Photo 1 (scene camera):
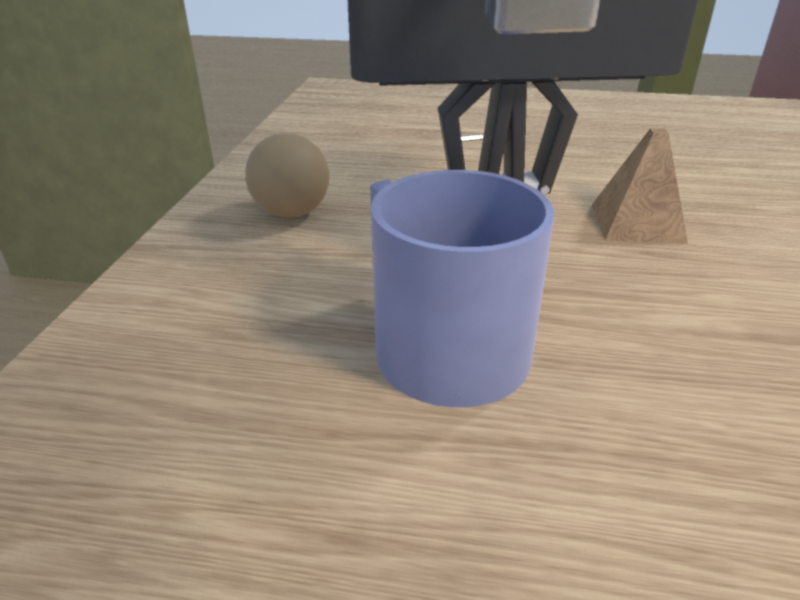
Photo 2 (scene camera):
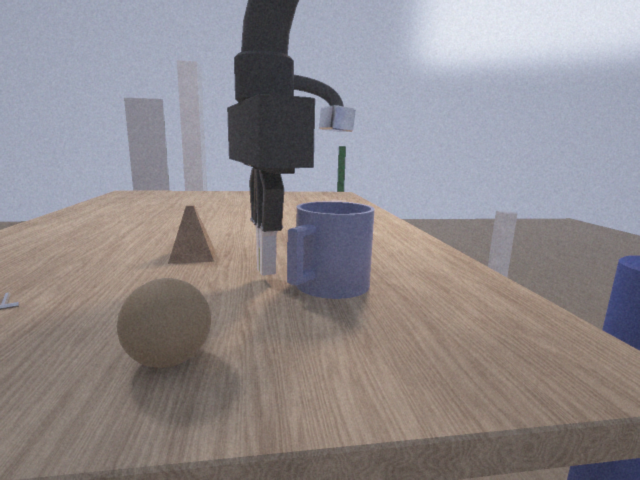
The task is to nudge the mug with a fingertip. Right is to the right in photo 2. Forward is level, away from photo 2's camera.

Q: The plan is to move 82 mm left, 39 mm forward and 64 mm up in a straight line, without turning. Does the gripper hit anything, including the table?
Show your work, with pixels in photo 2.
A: Path of the gripper's tip: (266, 271) to (199, 206)
Height above the table: 11 mm to 74 mm
Nothing is in the way.
Answer: No
